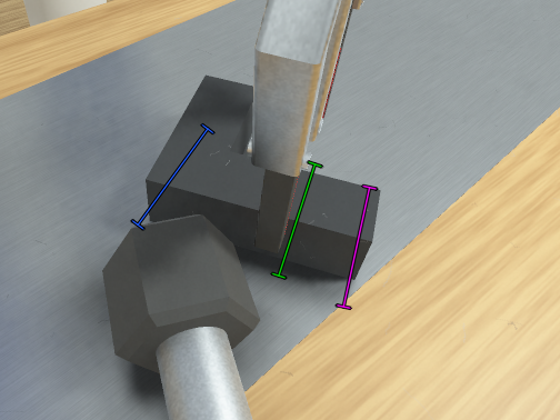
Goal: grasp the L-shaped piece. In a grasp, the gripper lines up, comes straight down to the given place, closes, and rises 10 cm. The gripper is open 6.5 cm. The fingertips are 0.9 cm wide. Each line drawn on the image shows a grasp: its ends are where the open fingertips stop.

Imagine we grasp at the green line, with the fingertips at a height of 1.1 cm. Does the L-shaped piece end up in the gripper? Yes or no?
Yes
